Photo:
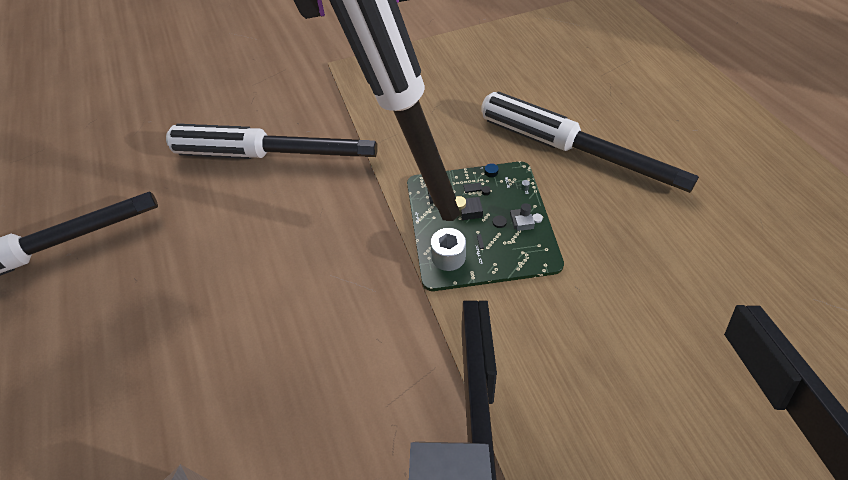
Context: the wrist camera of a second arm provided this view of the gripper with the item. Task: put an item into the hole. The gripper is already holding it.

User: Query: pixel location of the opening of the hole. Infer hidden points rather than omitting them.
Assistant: (448, 241)
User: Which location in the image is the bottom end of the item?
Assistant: (450, 213)
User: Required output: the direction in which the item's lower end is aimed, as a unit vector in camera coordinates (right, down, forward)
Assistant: [0.29, 0.56, 0.78]
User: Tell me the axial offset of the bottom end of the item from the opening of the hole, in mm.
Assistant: 21.3 mm
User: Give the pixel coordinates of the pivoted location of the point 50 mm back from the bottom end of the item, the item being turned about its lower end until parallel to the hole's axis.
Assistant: (448, 127)
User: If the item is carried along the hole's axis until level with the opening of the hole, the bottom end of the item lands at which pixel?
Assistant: (451, 242)
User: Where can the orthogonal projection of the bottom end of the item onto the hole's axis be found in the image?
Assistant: (447, 212)
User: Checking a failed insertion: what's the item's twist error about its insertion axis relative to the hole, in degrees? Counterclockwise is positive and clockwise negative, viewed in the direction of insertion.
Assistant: 6°
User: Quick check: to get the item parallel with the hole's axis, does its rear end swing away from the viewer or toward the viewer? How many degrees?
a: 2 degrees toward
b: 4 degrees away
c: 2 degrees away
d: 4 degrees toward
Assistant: c
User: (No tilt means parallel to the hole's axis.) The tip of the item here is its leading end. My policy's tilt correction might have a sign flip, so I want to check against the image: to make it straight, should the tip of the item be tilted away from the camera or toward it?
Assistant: The tip should be tilted toward the camera.
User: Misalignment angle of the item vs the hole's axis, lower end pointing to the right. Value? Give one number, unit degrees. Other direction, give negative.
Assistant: 13
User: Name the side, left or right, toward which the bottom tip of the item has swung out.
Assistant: right
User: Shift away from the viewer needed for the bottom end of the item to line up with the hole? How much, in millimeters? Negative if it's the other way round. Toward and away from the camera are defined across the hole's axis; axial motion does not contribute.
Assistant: 0.8
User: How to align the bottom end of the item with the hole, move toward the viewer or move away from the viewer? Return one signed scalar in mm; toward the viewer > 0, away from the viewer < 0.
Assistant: -0.8
